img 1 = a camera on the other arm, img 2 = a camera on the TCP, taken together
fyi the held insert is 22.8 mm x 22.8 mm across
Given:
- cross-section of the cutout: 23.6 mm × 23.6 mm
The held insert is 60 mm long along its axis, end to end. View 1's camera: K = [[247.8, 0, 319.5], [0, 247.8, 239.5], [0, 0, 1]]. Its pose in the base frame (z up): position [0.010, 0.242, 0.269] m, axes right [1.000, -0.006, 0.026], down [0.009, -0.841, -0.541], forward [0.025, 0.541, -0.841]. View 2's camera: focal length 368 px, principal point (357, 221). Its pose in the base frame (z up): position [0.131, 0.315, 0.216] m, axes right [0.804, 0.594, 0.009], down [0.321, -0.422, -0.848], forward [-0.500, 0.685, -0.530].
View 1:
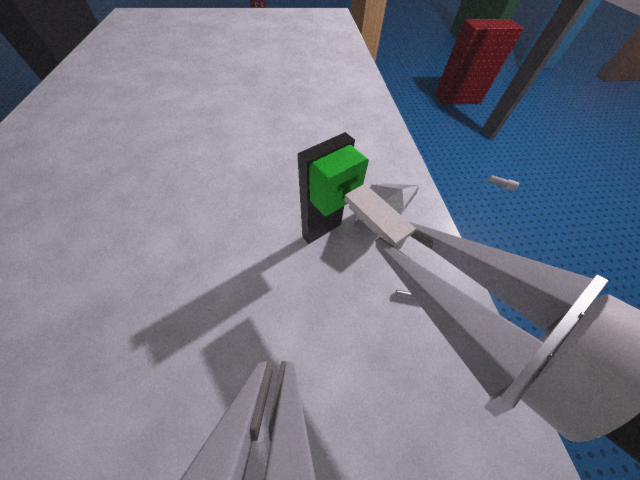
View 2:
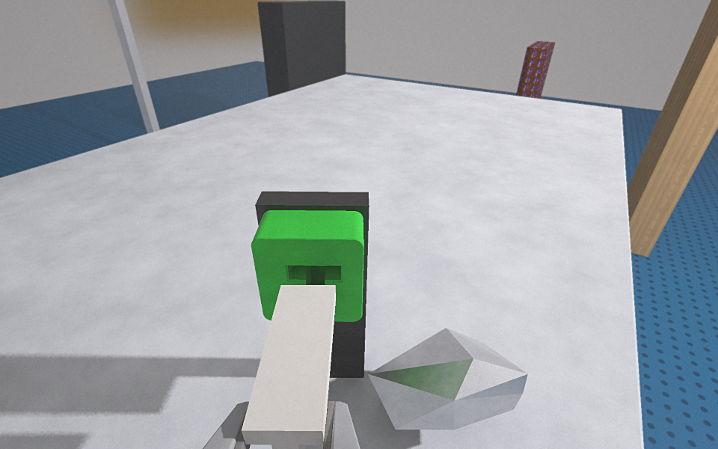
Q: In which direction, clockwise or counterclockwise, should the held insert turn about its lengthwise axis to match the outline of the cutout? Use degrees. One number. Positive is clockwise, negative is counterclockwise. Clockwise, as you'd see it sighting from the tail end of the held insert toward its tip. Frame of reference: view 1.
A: +1
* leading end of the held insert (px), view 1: (353, 197)
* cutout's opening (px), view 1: (347, 189)
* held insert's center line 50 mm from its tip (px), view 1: (392, 234)
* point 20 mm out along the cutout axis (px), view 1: (361, 203)
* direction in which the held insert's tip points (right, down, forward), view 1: [-0.59, -0.68, 0.43]
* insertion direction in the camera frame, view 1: [-0.60, -0.68, 0.42]
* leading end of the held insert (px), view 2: (309, 304)
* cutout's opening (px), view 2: (315, 286)
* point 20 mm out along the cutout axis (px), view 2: (310, 319)
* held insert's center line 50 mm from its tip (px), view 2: (291, 417)
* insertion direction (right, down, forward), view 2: [0.00, -0.53, 0.85]
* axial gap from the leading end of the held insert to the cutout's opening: 11 mm
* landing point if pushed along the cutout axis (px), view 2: (312, 288)
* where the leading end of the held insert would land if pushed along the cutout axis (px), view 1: (346, 190)
